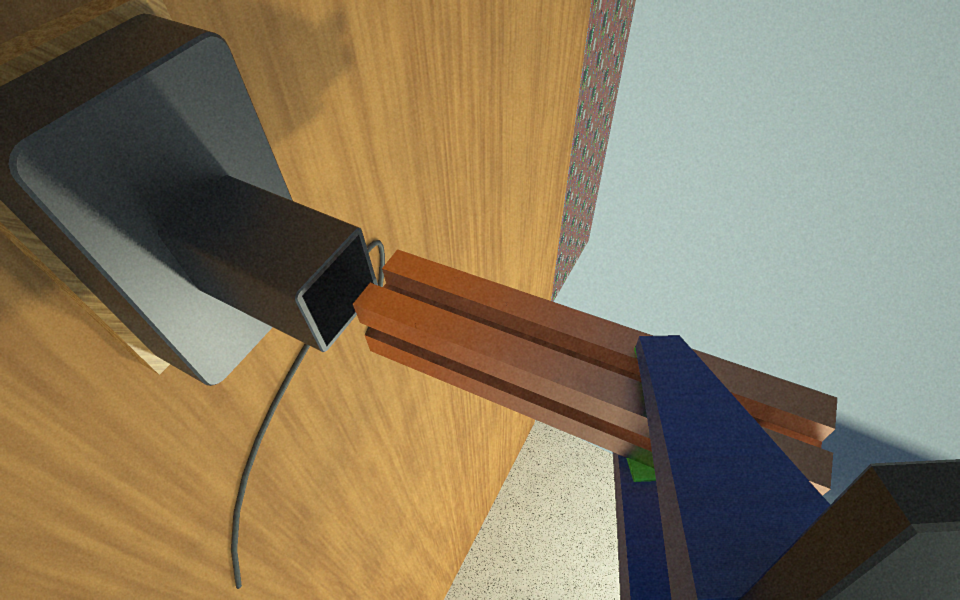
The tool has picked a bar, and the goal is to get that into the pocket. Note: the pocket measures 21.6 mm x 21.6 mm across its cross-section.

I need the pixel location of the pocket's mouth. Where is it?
[342, 291]

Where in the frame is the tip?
[383, 300]

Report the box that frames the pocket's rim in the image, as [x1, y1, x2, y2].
[301, 234, 375, 347]

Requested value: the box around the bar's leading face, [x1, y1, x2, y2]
[352, 249, 408, 351]

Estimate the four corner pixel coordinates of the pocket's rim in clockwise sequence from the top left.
[358, 234], [375, 288], [326, 347], [301, 295]

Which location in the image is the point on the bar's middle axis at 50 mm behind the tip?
[563, 368]

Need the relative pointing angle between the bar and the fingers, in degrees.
60°

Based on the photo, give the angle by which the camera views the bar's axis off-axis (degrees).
62°

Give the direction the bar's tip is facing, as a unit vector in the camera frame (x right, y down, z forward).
[-0.90, -0.31, 0.31]

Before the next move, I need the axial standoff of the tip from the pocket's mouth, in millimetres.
7.4 mm

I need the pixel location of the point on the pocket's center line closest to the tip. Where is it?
[366, 302]

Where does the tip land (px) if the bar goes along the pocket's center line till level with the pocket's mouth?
[360, 290]

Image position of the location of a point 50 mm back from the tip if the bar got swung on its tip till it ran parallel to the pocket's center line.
[559, 378]

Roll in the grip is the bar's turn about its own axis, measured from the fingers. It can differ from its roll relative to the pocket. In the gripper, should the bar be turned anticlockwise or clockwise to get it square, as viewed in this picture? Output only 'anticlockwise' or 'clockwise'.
clockwise

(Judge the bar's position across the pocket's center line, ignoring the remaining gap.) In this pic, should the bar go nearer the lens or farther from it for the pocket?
Nearer

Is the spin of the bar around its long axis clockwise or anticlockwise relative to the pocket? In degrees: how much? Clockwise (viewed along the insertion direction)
clockwise, 1°

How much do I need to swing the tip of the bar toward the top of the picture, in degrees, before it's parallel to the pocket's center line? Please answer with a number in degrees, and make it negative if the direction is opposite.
3

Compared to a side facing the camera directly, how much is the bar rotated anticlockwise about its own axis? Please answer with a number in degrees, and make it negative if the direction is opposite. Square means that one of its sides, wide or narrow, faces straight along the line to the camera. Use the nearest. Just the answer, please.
-32

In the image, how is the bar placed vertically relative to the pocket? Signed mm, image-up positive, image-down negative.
+2.2 mm

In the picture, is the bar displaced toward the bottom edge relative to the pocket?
No
